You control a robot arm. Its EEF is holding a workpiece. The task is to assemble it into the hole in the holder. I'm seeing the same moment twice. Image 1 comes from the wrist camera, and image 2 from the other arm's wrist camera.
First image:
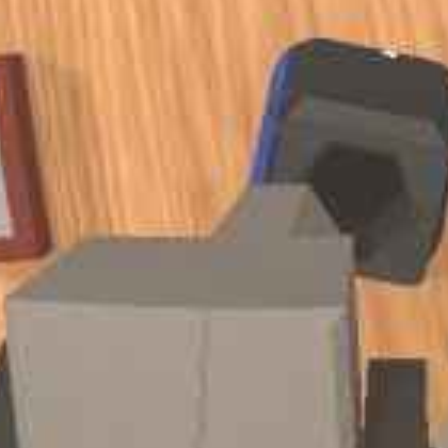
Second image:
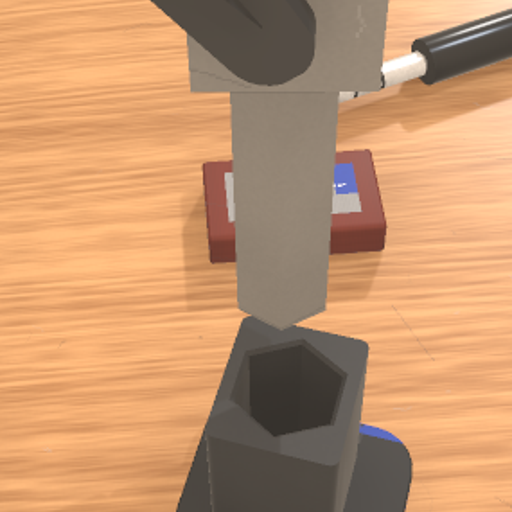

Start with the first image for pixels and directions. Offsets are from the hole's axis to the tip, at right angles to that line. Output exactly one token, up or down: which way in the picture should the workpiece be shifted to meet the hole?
up
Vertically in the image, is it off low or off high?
Low
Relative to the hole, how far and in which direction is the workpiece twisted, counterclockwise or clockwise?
It's twisted 13.8° counterclockwise.
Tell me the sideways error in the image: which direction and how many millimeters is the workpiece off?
Left, 9.7 mm
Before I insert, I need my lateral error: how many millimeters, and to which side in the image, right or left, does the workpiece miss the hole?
9.7 mm, left
